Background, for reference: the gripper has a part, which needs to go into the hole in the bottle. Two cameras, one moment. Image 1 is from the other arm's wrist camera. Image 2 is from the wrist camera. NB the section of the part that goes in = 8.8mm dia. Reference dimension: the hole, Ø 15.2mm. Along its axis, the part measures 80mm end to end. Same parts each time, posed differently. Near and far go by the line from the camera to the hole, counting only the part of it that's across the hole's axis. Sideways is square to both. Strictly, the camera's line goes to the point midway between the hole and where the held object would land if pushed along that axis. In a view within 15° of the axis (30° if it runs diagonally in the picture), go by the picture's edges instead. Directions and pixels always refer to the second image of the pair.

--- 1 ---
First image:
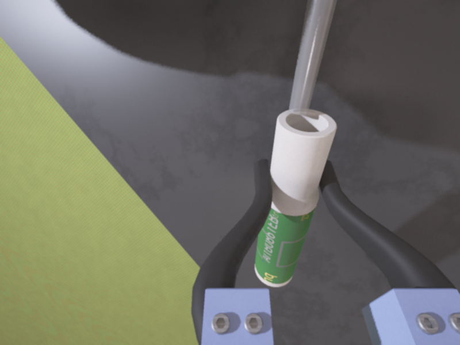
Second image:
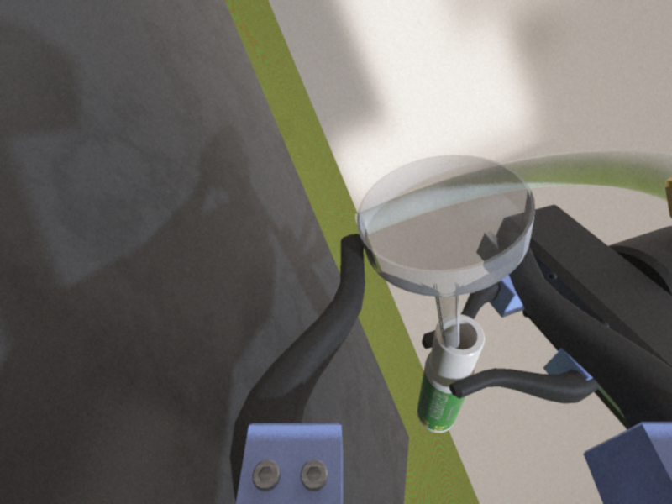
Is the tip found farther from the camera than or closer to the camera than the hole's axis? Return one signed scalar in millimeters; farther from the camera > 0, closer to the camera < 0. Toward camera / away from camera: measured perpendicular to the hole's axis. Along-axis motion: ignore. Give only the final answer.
-5.7

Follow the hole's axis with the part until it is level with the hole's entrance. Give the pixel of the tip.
(450, 342)

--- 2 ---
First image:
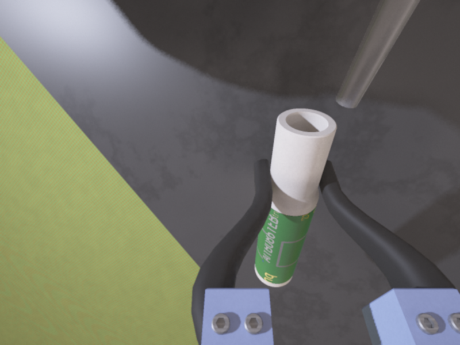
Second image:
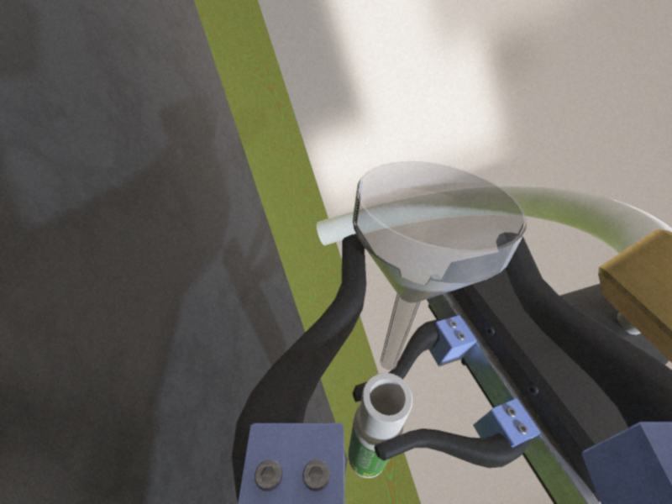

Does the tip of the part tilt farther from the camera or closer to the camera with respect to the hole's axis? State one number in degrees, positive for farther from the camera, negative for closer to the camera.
-9.7

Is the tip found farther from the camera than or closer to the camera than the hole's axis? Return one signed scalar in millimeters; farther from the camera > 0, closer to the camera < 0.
10.2

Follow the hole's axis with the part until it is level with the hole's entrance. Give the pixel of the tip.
(385, 371)

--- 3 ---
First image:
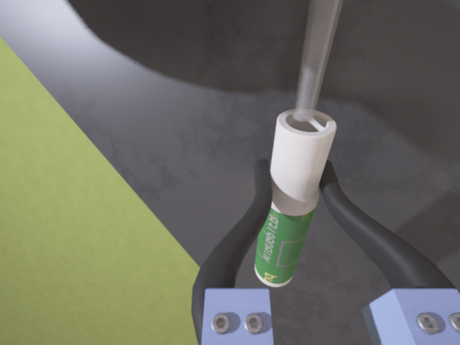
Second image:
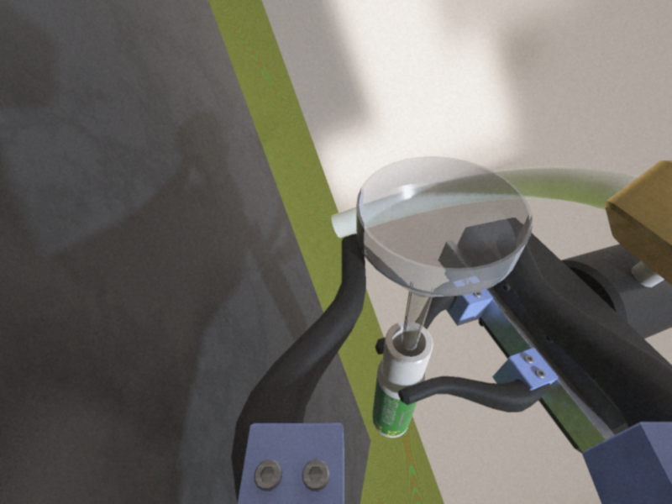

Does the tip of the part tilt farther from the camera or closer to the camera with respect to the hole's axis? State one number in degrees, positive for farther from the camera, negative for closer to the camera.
0.4

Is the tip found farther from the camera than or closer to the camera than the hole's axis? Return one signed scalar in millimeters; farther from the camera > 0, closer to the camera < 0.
-1.7

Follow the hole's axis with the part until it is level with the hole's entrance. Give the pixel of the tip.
(408, 344)

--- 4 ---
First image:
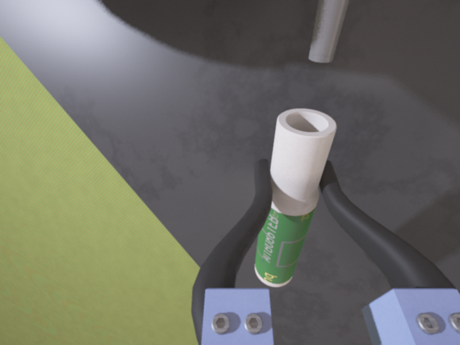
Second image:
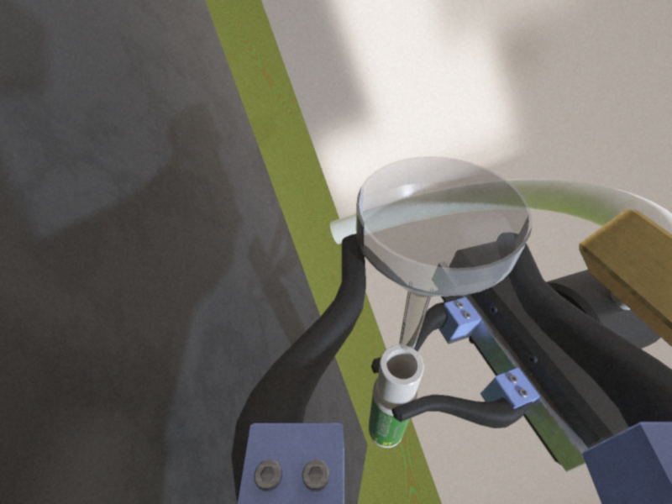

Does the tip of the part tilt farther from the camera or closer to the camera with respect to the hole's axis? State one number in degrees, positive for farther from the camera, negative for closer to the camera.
0.0

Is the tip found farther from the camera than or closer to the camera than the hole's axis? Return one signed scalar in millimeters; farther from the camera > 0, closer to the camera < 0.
0.0

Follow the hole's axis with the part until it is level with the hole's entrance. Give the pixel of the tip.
(401, 364)

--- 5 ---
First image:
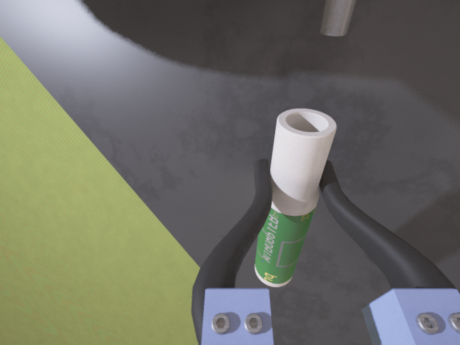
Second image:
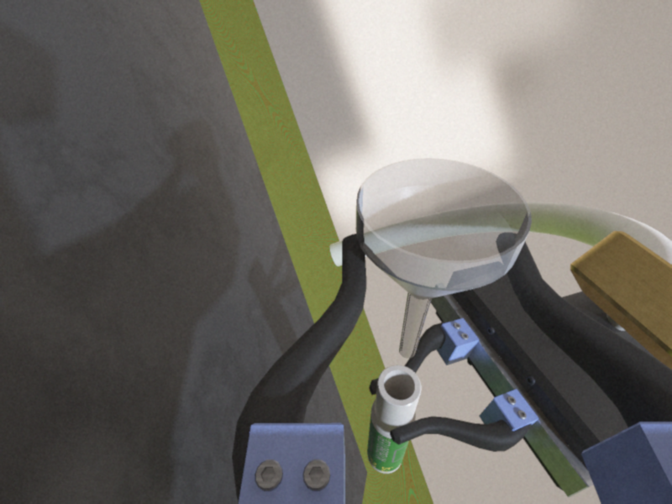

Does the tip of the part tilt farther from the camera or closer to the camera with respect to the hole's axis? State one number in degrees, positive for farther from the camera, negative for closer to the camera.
0.1

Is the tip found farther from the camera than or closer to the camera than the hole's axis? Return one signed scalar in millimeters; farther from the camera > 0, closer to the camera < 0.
2.0

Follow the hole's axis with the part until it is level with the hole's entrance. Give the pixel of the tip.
(400, 381)
